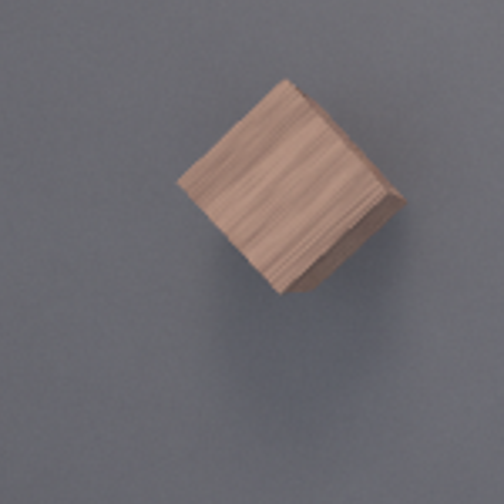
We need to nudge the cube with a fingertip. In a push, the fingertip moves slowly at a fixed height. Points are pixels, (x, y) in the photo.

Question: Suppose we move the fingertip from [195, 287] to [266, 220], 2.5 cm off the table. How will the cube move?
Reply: It slides along with almost no turn.
